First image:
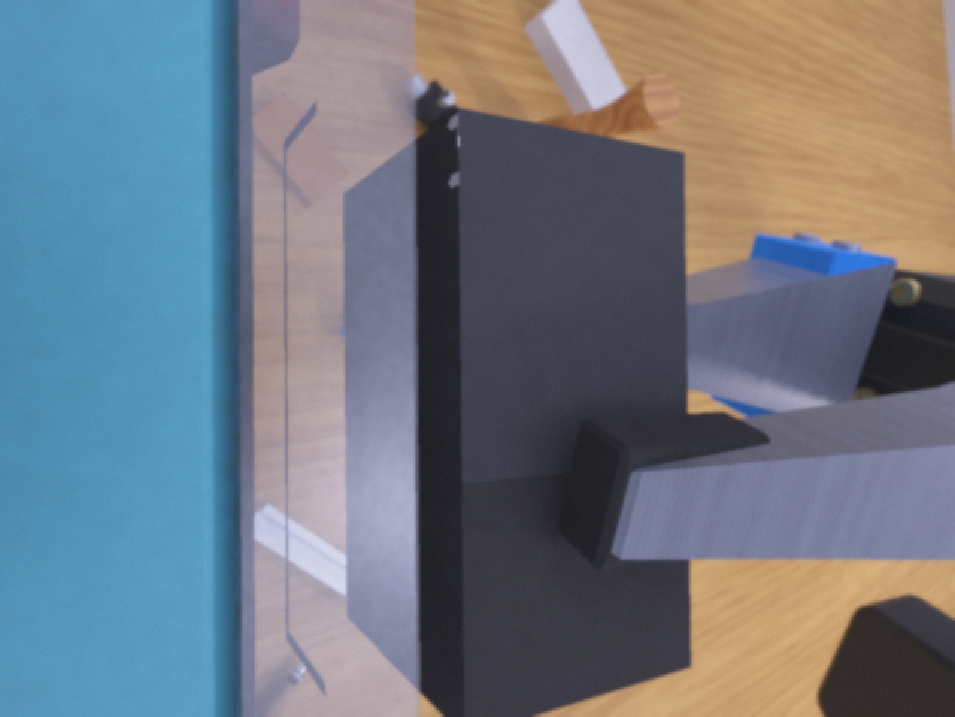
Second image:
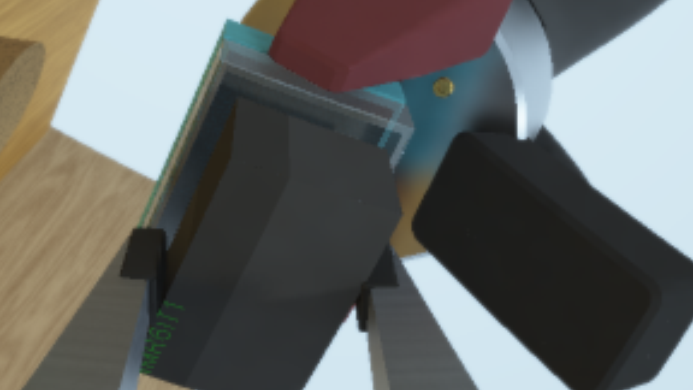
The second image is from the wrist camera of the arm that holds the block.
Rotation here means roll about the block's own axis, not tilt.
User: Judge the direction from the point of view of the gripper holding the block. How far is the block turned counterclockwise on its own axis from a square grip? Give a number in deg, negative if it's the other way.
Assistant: -20
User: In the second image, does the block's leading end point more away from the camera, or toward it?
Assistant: away
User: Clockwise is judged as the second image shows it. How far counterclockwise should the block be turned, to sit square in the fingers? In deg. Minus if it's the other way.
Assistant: 20
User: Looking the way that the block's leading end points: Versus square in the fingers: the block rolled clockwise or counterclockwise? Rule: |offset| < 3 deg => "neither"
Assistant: clockwise
